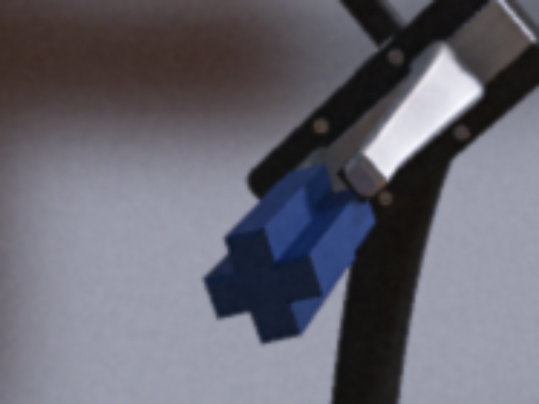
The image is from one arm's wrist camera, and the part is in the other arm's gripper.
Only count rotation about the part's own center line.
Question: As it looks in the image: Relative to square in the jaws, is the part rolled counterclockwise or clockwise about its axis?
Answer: Clockwise
